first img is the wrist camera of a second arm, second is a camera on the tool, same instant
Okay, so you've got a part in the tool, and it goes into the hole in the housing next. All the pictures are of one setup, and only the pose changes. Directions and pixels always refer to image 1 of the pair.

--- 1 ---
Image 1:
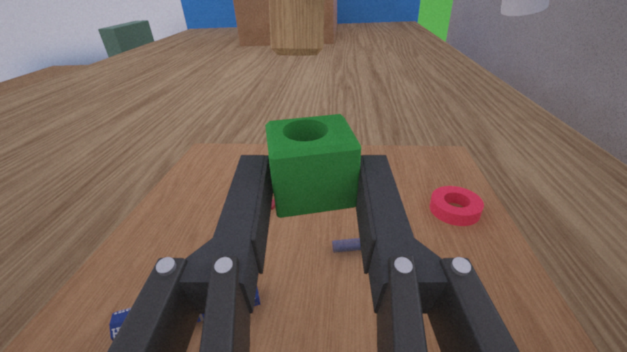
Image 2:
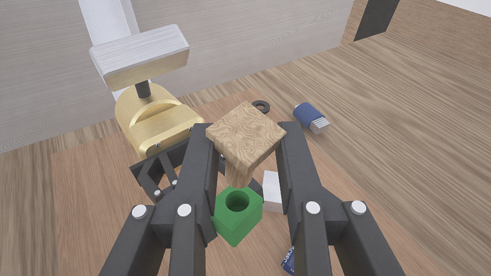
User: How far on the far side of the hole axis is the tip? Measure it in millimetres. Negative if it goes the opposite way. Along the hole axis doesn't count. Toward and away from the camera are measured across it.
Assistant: 0.7
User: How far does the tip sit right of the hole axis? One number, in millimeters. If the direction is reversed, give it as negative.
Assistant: -1.5
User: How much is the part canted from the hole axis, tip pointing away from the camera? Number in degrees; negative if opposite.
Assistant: -14
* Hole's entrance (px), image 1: (305, 129)
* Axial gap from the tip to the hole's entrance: 26.3 mm

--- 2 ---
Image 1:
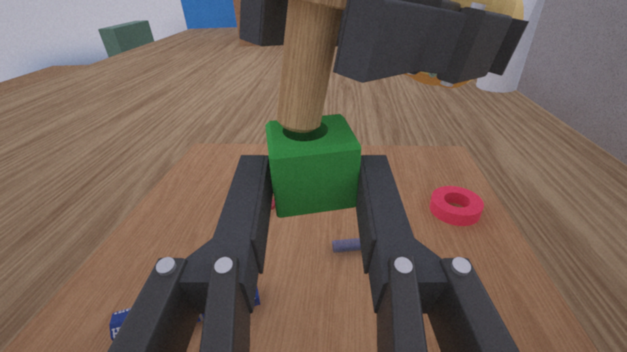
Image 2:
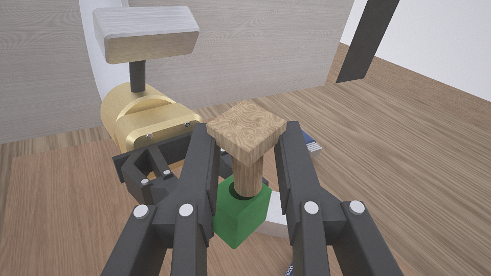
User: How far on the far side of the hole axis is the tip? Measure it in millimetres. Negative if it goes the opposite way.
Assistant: 1.3
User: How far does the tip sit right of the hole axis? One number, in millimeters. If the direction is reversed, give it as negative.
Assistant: -2.8
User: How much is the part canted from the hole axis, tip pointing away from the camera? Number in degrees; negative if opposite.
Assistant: -3
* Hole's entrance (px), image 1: (305, 129)
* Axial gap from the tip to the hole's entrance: 1.4 mm

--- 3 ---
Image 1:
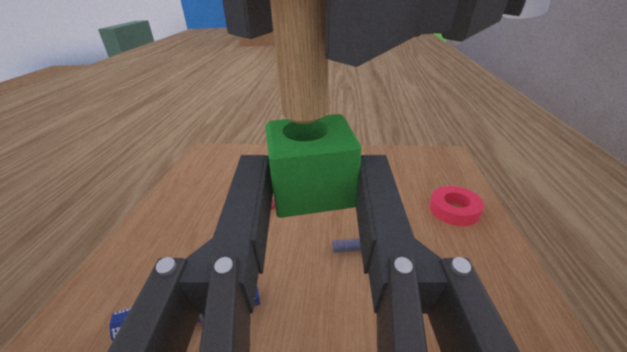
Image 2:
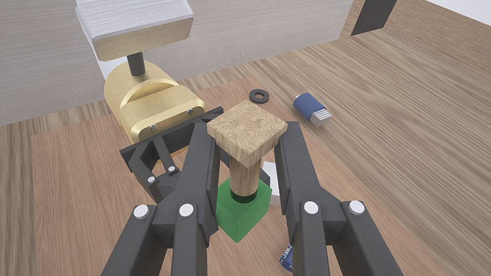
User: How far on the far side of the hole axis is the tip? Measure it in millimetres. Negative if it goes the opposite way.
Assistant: 0.0
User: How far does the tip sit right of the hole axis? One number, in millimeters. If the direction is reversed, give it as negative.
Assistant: 0.1
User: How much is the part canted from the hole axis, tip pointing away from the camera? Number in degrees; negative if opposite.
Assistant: 0
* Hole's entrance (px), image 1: (305, 129)
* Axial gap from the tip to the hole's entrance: 5.7 mm

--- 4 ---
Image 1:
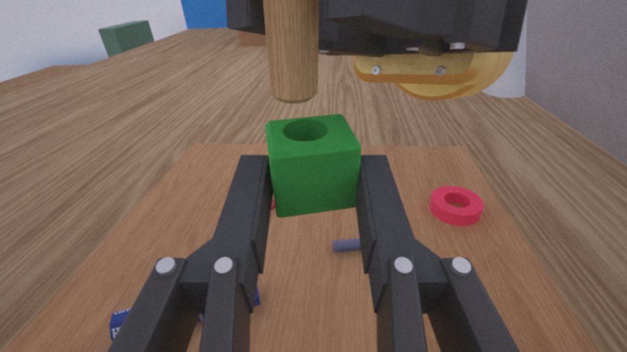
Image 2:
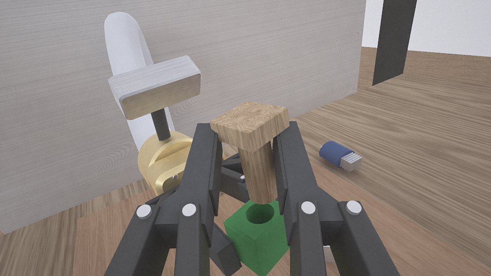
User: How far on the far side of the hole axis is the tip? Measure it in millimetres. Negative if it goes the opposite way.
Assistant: 2.7
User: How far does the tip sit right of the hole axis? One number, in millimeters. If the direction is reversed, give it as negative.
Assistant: -3.3
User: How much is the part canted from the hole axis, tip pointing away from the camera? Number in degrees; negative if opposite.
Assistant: -1
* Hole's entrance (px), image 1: (305, 129)
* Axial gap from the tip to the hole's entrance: 11.7 mm

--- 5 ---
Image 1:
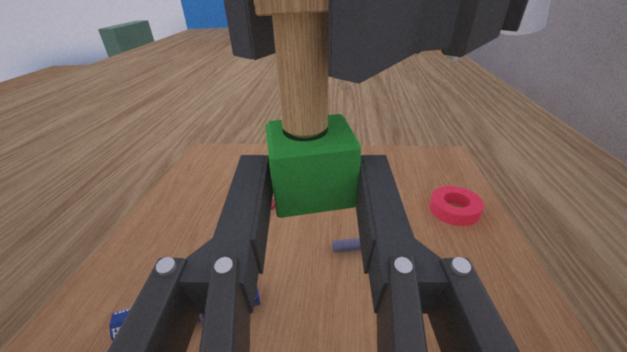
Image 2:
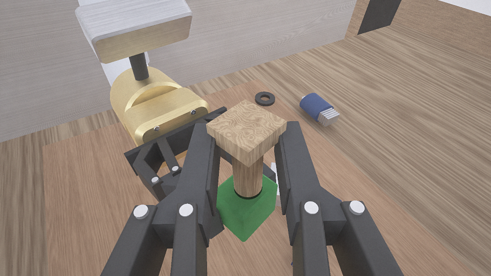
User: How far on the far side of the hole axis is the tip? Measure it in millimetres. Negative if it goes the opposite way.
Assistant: 0.0
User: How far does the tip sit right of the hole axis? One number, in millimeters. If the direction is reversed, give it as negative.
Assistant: 0.0
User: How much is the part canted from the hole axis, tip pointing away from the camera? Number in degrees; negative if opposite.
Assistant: 0
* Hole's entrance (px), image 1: (305, 129)
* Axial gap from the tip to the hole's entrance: 0.1 mm
